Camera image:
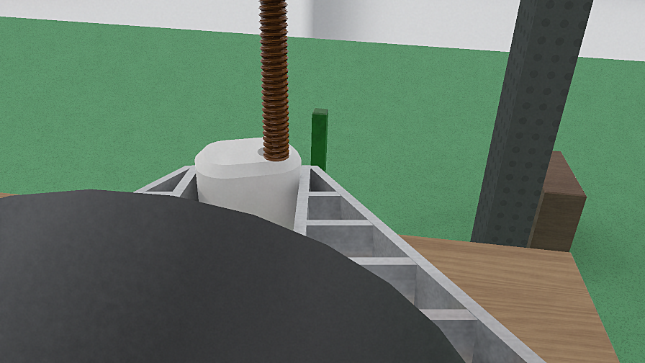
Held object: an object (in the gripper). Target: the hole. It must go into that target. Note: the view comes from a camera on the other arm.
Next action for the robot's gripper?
Shift the object 1.0 mm left and 9.8 mm away from the camera. Then slide it straight in.
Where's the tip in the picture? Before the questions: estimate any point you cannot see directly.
(276, 156)
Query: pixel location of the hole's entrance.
(272, 151)
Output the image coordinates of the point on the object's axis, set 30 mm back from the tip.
(273, 19)
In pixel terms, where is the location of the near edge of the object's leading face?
(276, 162)
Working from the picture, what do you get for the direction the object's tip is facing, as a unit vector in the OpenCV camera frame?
[-0.02, 0.90, 0.44]
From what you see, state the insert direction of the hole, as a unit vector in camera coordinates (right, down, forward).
[-0.02, 0.89, 0.45]
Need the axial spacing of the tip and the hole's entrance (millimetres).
2.9 mm
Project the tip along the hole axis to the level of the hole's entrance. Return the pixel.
(276, 168)
